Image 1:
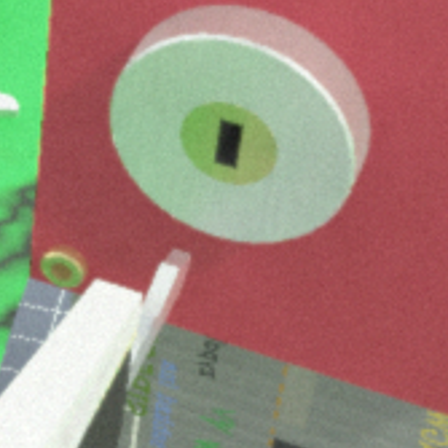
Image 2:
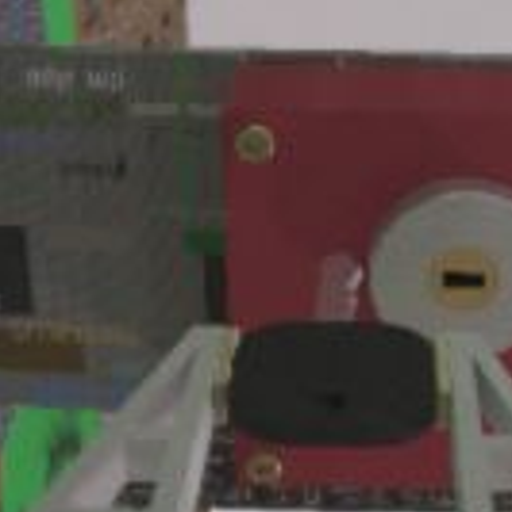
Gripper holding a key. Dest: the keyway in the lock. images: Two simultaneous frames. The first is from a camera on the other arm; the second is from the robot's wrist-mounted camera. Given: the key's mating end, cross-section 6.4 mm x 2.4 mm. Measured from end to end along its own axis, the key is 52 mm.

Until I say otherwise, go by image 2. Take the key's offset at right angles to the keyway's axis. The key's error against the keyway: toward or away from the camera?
Toward
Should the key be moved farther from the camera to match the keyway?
Yes
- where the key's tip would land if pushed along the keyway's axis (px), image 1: (183, 253)
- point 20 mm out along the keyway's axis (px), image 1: (173, 245)
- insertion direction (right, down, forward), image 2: [-0.01, -0.34, 0.94]
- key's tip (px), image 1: (181, 256)
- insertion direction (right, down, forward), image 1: [0.41, -0.63, 0.66]
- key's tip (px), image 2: (343, 259)
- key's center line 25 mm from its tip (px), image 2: (337, 333)
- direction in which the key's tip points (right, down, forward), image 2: [0.00, -0.34, 0.94]
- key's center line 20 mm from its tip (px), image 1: (127, 358)
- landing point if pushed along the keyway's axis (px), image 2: (343, 258)
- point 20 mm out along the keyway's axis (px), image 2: (472, 338)
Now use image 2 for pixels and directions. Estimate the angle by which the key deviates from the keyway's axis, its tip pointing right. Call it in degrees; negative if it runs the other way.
0.2
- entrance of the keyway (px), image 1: (228, 143)
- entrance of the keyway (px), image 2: (463, 280)
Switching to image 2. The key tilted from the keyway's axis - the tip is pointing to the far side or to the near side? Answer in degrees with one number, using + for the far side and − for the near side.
-0.1
